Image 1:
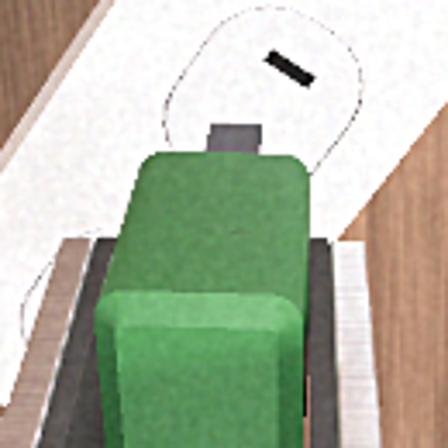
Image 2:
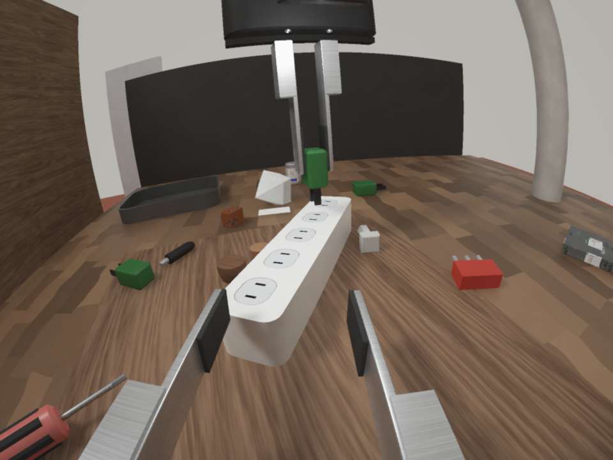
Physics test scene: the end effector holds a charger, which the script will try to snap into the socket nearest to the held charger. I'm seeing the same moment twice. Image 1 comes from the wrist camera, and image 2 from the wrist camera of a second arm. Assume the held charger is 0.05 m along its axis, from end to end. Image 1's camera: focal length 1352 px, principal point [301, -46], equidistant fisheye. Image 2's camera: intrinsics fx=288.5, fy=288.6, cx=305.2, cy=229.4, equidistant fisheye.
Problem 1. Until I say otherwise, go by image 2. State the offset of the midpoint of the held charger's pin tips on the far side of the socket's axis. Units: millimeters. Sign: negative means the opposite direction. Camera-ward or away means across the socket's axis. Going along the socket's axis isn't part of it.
5

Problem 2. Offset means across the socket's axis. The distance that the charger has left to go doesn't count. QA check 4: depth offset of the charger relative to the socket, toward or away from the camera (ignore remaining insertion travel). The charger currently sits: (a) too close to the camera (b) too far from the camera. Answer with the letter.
b

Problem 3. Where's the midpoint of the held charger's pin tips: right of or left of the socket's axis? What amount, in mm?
1 mm right

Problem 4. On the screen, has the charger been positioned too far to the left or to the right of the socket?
It has been positioned too far to the right.

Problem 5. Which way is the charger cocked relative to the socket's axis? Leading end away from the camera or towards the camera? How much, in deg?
1° towards

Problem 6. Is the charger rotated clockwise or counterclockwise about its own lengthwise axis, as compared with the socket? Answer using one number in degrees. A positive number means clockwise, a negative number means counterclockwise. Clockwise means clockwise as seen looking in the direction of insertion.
-34

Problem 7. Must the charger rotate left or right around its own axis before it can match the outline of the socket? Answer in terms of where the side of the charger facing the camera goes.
left

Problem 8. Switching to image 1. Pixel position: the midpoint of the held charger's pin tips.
[237, 174]

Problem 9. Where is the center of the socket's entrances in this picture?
[262, 106]

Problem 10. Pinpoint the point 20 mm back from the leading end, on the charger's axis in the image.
[224, 255]

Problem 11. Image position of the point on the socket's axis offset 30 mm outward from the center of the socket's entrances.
[251, 214]

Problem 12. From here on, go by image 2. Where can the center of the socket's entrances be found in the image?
[315, 216]

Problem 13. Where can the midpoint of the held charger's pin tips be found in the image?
[315, 203]

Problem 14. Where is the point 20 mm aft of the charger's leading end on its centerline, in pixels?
[314, 181]

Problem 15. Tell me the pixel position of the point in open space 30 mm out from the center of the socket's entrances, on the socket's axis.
[313, 185]

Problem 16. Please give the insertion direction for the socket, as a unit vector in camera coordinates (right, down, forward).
[0.07, 0.91, 0.40]

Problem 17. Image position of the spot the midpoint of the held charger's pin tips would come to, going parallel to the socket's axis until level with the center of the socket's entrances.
[316, 215]

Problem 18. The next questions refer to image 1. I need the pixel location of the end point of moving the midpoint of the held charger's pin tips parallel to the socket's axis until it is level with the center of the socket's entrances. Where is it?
[242, 135]

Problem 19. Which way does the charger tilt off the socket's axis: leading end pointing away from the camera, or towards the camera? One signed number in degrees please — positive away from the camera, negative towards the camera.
-1

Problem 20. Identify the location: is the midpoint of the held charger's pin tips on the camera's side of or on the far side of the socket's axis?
far side

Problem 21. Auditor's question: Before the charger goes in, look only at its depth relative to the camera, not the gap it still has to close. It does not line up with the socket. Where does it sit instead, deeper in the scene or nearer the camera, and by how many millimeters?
Deeper in the scene, 4 mm
